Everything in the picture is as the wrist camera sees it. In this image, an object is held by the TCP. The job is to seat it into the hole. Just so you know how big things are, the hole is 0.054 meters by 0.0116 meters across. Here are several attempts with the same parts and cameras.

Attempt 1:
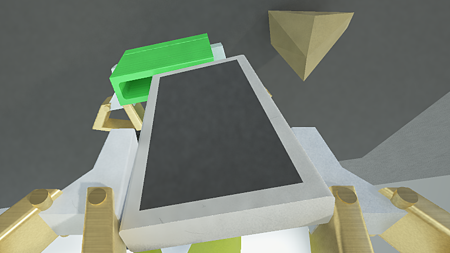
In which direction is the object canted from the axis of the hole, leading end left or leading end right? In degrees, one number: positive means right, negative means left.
-1

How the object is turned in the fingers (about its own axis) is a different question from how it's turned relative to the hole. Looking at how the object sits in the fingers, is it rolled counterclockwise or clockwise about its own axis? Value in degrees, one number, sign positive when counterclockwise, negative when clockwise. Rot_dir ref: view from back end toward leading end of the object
12

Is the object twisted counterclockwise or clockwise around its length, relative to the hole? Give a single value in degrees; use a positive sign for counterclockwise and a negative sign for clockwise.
1

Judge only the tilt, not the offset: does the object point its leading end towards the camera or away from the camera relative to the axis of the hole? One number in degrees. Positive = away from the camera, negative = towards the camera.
0

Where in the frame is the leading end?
[199, 73]

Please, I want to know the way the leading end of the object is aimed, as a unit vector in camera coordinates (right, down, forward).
[-0.02, -0.54, 0.84]

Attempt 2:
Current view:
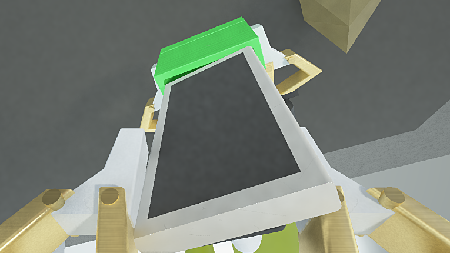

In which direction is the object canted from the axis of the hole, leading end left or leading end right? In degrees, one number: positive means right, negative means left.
1

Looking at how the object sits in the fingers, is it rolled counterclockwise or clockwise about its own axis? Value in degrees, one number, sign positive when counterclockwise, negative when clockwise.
26

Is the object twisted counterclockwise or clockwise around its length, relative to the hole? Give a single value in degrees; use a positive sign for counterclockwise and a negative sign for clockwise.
5

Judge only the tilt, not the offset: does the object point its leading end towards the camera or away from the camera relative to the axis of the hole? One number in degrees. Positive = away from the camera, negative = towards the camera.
1

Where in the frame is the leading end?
[209, 73]

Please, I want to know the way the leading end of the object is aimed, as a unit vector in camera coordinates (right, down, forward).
[0.03, -0.54, 0.84]

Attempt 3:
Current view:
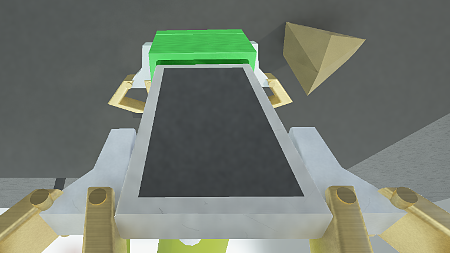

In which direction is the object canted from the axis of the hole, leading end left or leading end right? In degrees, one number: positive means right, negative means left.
0

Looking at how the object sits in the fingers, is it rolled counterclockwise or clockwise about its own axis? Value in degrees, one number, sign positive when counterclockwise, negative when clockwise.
0

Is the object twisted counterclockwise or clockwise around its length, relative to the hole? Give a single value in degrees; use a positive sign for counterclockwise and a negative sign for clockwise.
0

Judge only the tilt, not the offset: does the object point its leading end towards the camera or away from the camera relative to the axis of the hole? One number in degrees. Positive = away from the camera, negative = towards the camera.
0

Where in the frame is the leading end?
[202, 73]

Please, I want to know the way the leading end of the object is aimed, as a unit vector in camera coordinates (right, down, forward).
[0.01, -0.55, 0.84]

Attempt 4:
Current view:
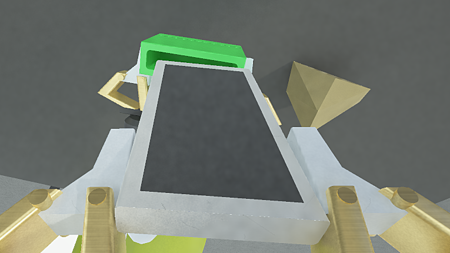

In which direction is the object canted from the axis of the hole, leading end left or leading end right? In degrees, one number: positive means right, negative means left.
-7

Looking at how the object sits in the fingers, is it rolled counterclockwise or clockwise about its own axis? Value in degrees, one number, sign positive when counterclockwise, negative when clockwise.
-7

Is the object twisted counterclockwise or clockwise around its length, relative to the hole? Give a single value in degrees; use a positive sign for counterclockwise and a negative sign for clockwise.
1

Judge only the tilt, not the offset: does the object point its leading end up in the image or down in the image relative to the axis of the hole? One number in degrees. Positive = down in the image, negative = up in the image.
-9

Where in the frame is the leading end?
[202, 73]

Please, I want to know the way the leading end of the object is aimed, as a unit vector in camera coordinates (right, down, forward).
[0.01, -0.55, 0.84]

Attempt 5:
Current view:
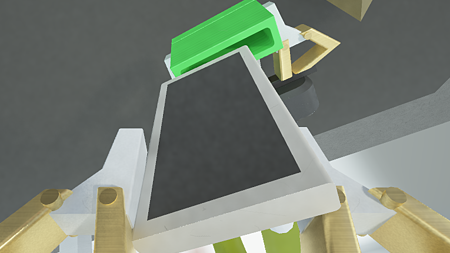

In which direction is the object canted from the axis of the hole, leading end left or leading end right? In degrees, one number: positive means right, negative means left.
1

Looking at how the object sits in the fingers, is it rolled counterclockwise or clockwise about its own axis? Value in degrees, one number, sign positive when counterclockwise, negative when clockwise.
26

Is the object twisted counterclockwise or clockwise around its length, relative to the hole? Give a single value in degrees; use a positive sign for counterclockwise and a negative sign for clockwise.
-1

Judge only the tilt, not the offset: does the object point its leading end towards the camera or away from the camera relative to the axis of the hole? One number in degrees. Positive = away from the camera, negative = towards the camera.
3

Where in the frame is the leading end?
[205, 73]

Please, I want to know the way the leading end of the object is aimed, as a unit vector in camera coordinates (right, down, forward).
[0.01, -0.55, 0.84]
